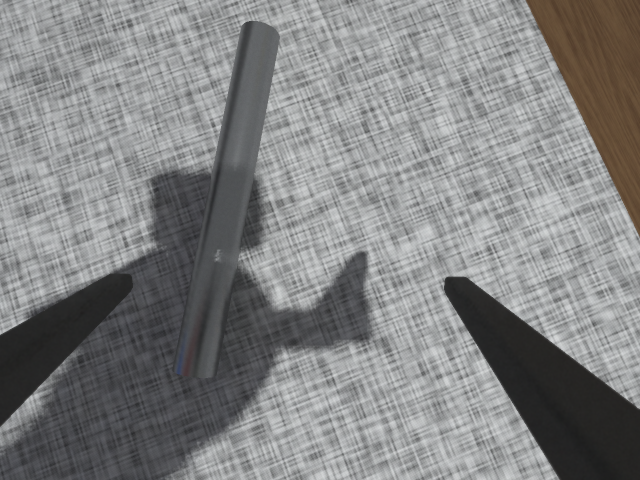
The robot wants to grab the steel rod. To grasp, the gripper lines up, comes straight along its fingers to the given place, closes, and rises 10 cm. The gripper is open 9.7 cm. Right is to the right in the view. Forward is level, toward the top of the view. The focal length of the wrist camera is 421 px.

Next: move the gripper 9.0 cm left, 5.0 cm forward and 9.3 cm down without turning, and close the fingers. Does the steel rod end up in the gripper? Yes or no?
No

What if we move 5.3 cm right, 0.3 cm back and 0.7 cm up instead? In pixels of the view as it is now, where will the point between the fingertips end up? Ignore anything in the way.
(466, 294)

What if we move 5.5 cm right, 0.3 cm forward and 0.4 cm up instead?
(468, 271)

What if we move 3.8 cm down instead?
(295, 285)

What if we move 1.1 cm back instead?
(287, 319)
